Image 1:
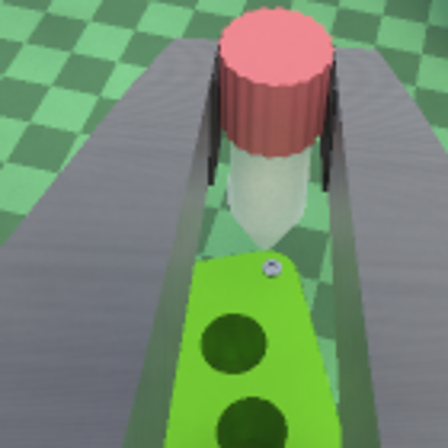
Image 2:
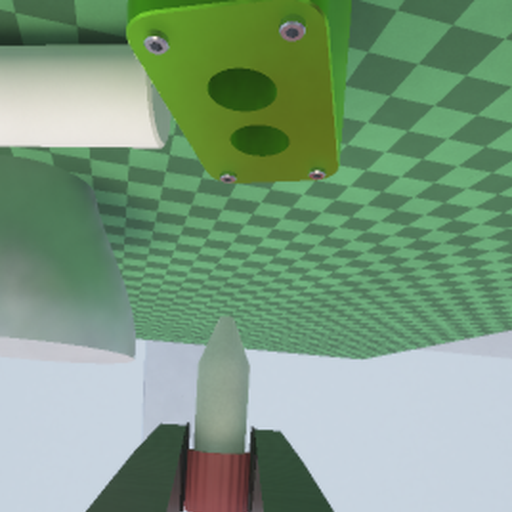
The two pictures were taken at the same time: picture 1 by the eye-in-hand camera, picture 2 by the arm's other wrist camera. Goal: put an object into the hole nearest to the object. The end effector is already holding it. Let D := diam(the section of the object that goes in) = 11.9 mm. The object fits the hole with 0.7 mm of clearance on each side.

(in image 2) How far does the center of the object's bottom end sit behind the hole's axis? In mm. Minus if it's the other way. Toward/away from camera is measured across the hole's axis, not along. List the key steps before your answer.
Image 2: tip at (226, 317), hole at (259, 141)
Image 1: tip at (265, 241), hole at (233, 343)
Let g be the gap along the axis, d the offset away from image 2's camera, and s the offset to the right in image 2
s ≈ -5.1 mm
In image 2 it looks 34.2 mm out along the axis: 0.89 g + 0.45 d + 0.01 s = 34.2
In image 1 it looks 16.1 mm out along the axis: 0.47 g + 0.88 d + 0.03 s = 16.1
Solving: g = 39.9 mm, d = -2.9 mm
Answer: -2.9
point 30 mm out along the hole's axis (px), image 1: (234, 259)
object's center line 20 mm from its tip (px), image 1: (269, 165)
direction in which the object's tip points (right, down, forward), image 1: [-0.07, 0.69, 0.72]
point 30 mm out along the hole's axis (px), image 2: (251, 278)
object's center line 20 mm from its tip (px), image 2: (221, 406)
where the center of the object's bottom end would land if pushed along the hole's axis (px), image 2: (237, 133)
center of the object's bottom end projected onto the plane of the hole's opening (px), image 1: (258, 356)
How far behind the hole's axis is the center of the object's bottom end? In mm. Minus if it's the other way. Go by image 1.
-2.8
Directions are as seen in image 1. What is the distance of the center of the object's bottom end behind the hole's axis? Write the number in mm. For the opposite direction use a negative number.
-2.8
